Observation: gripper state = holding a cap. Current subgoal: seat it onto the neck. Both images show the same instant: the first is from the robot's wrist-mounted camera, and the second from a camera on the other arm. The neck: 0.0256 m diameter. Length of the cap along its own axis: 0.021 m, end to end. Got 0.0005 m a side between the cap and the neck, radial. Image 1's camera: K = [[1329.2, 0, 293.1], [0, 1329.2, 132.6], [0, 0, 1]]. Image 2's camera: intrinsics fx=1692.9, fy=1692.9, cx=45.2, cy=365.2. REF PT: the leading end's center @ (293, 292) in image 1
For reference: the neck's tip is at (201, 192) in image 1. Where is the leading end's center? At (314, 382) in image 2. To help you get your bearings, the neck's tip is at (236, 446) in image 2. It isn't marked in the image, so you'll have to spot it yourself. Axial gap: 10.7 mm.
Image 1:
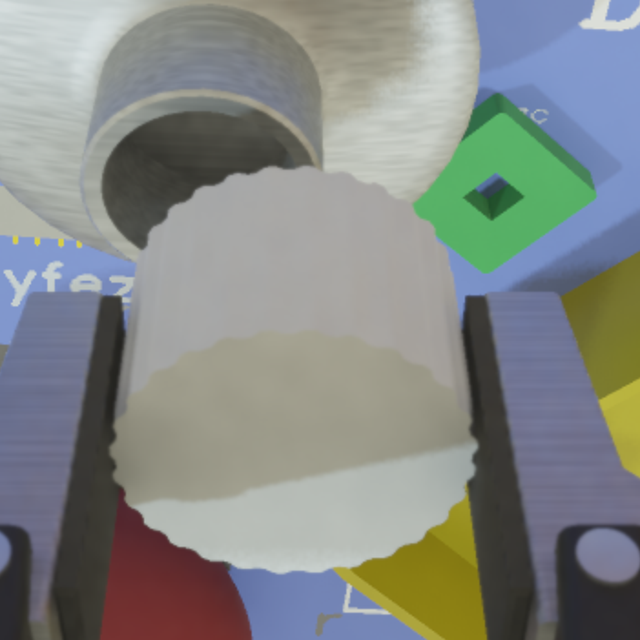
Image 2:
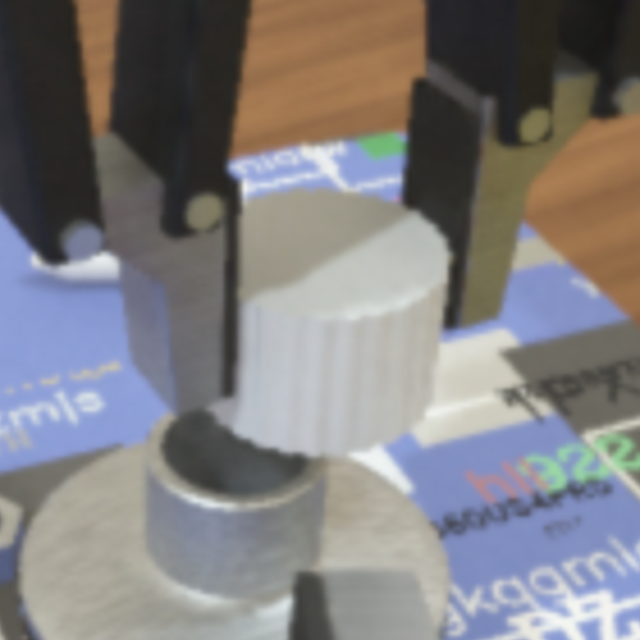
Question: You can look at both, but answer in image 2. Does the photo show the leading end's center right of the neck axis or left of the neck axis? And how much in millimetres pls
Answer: 10 mm right
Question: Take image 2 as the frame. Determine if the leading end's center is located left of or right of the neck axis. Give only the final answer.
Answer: Right
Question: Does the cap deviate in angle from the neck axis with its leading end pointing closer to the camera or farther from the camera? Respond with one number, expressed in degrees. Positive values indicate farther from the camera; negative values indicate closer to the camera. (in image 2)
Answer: 0
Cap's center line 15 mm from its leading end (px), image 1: (293, 406)
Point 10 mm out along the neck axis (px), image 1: (196, 256)
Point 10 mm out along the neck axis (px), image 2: (237, 389)
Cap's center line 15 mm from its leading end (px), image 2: (320, 290)
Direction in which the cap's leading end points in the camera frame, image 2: [0.04, 0.81, 0.59]
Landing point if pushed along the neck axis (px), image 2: (310, 444)
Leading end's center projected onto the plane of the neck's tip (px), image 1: (293, 222)
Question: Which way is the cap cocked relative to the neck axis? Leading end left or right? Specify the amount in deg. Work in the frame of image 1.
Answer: 0 degrees
